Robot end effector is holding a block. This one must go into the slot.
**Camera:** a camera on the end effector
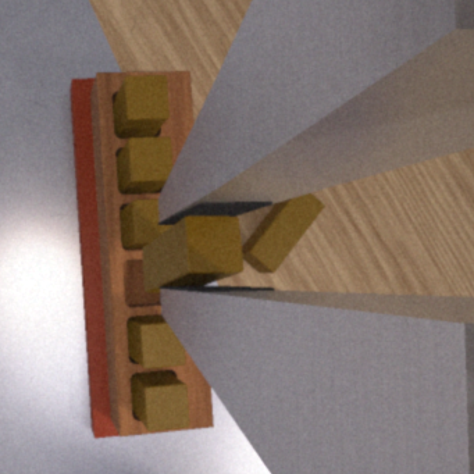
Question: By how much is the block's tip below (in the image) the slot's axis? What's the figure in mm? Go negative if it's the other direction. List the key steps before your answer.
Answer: Tip at (165, 269), slot at (147, 282)
Gap along the axis ≈ 26.9 mm
Pushed straight in, it lands at (147, 270)
Its miss has a component of 11.6 px up in the image
Scale that way ≈ 2.67 px/mm
Offset = 11.6 / 2.67 = 4.3 mm
Final answer: -4.3

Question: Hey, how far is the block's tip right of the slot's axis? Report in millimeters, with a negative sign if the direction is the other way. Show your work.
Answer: Tip at (165, 269), slot at (147, 282)
Gap along the axis ≈ 26.9 mm
Pushed straight in, it lands at (147, 270)
Its miss has a component of 0.2 px right
Scale that way ≈ 2.62 px/mm
Offset = 0.2 / 2.62 = 0.1 mm
Final answer: 0.1

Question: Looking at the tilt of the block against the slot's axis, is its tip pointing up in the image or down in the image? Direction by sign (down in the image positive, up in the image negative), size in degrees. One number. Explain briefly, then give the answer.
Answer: Tip at (165, 269)
30 mm back along its center line: (201, 250)
If it were straight, that would be at (192, 267)
The difference has a component of 17.1 px up in the image
At about 3.75 px/mm, that's 17.1 / 3.75 = 4.6 mm
Its tail end leans asin(4.6 / 30) = 9° that way, so its tip points down in the image
Final answer: 9

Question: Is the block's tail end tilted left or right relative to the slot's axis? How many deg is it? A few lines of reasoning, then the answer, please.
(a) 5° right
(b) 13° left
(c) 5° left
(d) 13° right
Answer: Tip at (165, 269)
30 mm back along its center line: (201, 250)
If it were straight, that would be at (192, 267)
The difference has a component of 9.7 px right
At about 3.64 px/mm, that's 9.7 / 3.64 = 2.7 mm
Its tail end leans asin(2.7 / 30) = 5° that way, so its tip points left
Final answer: a

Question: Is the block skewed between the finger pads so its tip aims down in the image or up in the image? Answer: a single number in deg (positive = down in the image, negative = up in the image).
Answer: 9

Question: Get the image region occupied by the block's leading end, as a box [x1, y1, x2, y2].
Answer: [141, 247, 188, 292]

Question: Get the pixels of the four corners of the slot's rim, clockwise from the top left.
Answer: (122, 260), (169, 257), (172, 304), (125, 308)

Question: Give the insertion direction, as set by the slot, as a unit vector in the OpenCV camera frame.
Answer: [-0.12, 0.02, 0.99]

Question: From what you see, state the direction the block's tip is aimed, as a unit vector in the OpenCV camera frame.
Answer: [-0.21, 0.17, 0.96]
